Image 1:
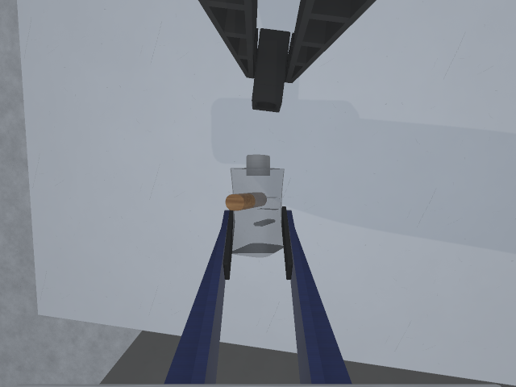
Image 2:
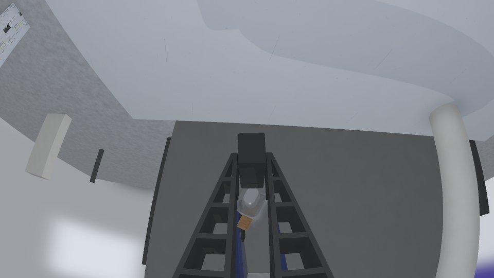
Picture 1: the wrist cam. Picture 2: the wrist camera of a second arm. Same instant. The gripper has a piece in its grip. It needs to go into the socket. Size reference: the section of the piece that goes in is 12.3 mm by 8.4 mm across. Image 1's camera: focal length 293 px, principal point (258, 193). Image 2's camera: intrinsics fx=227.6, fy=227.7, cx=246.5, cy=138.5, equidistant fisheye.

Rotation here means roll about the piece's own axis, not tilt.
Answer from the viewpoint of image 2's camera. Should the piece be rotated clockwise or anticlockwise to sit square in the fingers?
Anticlockwise

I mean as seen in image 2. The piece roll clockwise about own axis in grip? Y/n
Yes

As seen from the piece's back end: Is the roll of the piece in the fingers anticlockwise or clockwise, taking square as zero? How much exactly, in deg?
27° anticlockwise

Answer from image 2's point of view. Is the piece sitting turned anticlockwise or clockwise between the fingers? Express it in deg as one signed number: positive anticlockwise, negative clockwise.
-27
